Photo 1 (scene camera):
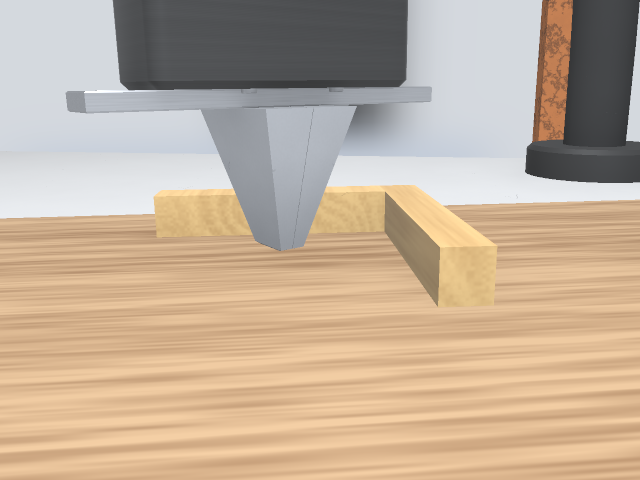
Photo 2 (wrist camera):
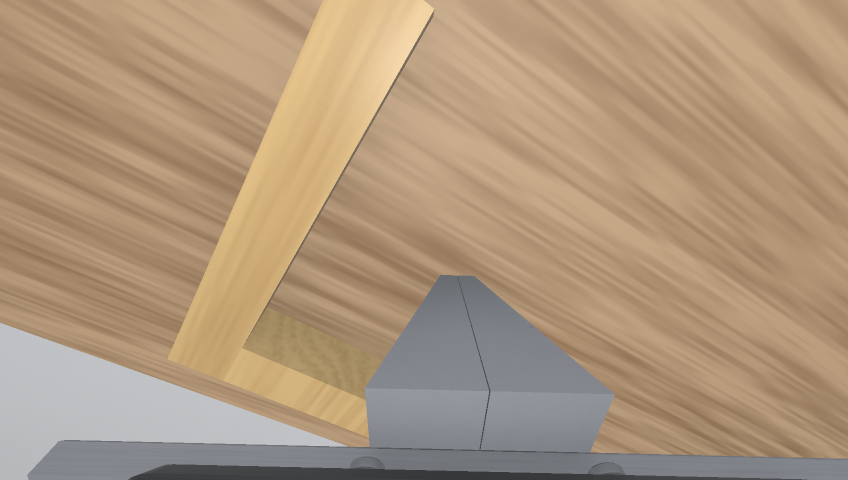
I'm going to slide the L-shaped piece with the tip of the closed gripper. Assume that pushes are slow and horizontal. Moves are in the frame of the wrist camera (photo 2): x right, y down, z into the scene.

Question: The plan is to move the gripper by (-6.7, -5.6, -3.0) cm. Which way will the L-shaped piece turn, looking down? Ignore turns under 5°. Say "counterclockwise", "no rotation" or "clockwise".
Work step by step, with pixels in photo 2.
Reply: The push goes from (454, 299) to (150, 58).
In photo 2, it goes mostly left.
The center of mass is at (337, 316). Projected to the push's height, it's at (340, 308).
The push's line passes above the center of mass.
Pushing left, above the center of mass, turns it counterclockwise.
Answer: counterclockwise
